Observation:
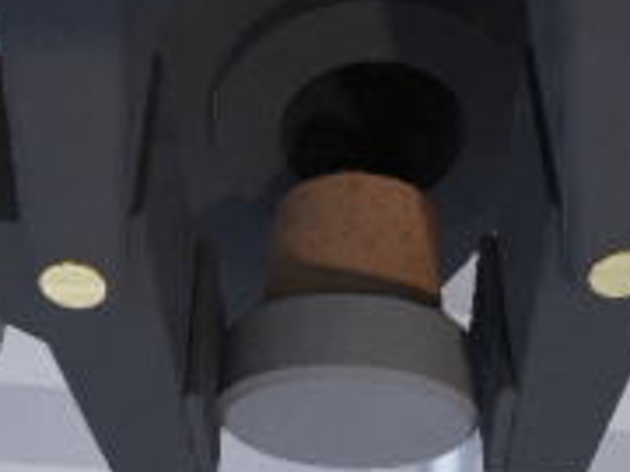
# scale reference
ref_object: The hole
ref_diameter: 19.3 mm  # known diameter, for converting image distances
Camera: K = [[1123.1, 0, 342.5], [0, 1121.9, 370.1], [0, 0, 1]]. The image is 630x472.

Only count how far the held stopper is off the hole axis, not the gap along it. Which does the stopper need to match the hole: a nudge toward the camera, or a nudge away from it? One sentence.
It needs a nudge toward the camera.
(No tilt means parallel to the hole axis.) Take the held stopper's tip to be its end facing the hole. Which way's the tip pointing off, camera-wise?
Toward the camera.
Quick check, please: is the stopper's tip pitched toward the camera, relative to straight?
Yes
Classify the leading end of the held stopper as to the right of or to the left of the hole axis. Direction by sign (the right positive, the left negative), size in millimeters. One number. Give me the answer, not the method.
-1.9
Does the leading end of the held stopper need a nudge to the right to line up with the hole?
yes
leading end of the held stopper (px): [356, 218]
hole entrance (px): [372, 137]
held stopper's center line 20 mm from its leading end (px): [349, 392]
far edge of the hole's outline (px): [374, 205]
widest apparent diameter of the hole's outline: 187 px
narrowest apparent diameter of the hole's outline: 144 px
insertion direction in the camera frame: [-0.01, -0.80, 0.61]
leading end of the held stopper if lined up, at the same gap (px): [373, 168]
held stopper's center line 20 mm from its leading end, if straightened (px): [360, 369]
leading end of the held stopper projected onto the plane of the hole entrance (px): [356, 188]
